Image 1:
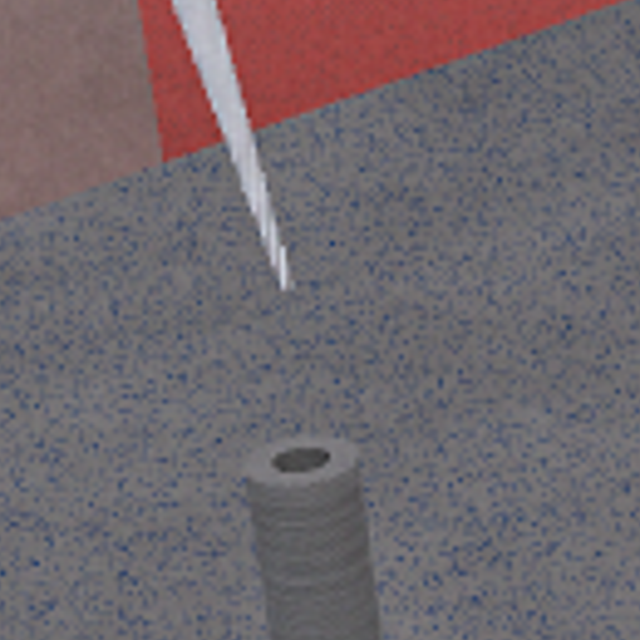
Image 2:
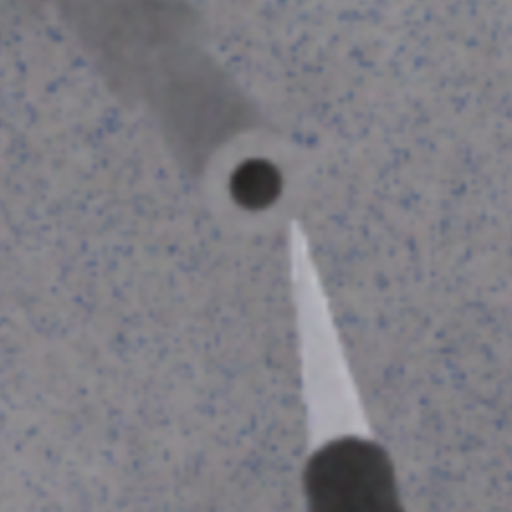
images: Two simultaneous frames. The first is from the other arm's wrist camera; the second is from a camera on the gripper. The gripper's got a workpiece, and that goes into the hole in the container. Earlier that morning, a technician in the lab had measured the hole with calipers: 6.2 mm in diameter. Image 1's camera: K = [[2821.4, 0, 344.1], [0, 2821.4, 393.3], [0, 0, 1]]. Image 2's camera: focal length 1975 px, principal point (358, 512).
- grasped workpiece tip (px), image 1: (287, 288)
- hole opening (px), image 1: (300, 460)
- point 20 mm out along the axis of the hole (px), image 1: (275, 284)
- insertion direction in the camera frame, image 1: [0.12, 0.91, 0.40]
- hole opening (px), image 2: (256, 184)
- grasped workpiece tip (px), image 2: (292, 224)
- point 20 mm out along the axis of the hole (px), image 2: (296, 238)
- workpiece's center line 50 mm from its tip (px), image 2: (350, 484)
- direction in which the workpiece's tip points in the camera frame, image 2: [-0.12, -0.55, 0.83]
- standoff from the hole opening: 19 mm
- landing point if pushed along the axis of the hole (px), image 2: (253, 173)
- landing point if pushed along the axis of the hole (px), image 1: (311, 456)
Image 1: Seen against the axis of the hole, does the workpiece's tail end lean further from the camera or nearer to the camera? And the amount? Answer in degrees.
further, 5 deg
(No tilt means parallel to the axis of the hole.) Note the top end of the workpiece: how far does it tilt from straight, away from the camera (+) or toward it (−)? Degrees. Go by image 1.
5°
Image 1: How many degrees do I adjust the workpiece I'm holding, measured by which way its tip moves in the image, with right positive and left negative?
-10°
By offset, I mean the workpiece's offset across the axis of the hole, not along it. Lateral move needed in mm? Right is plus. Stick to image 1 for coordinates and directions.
-1 mm
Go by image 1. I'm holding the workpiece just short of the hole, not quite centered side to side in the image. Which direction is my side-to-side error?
Rightward.
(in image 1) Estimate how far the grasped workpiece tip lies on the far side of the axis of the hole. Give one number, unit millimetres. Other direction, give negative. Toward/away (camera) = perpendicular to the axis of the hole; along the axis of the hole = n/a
1
